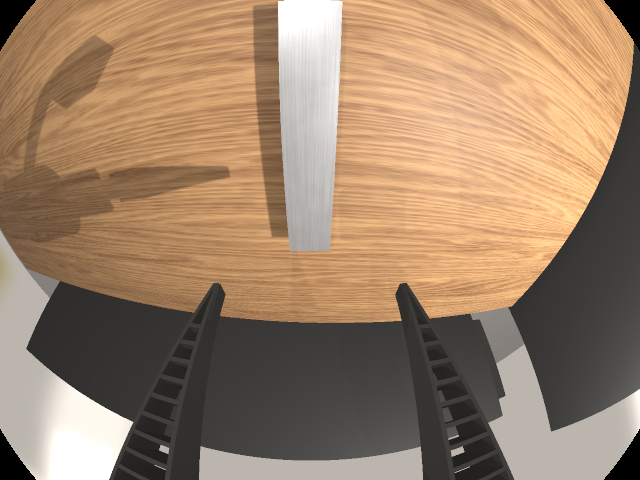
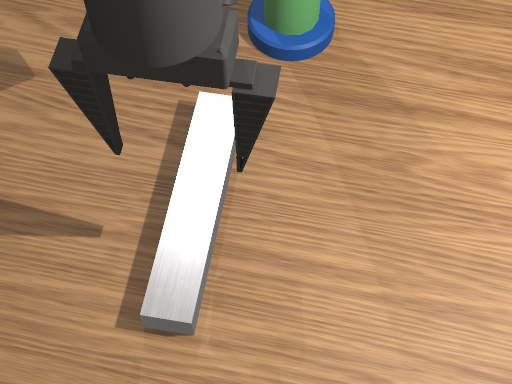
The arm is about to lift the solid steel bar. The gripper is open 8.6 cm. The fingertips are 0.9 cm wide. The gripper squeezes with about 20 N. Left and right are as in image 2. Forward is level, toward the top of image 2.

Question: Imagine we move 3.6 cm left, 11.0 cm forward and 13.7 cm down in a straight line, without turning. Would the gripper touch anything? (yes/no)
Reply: yes
